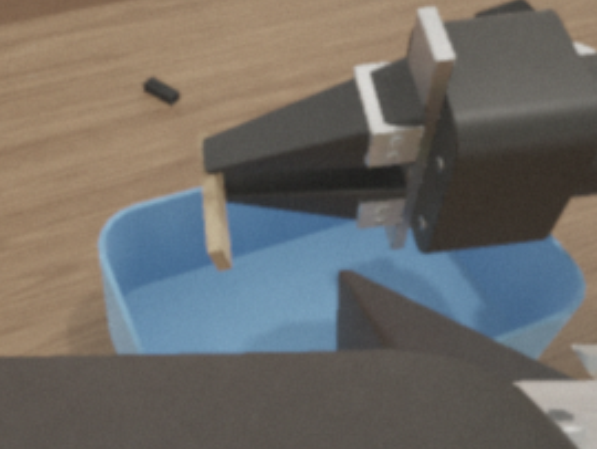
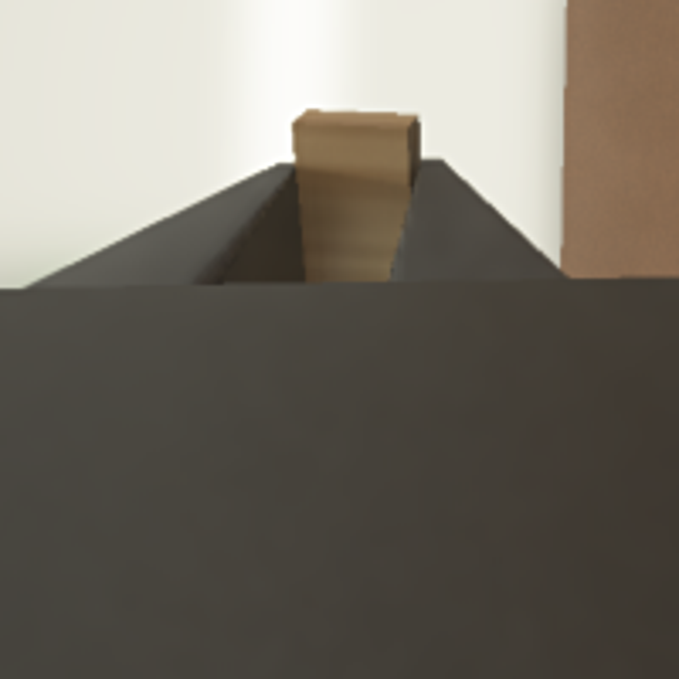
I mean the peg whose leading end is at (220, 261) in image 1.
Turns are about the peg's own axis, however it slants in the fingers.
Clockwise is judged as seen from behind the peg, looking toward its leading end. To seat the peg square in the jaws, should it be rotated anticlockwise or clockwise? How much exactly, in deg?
Anticlockwise, 12 degrees

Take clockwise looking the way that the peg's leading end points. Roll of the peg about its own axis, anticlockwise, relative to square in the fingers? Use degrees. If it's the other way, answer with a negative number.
-12

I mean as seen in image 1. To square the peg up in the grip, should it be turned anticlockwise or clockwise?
Clockwise

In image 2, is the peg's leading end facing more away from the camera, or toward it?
Away
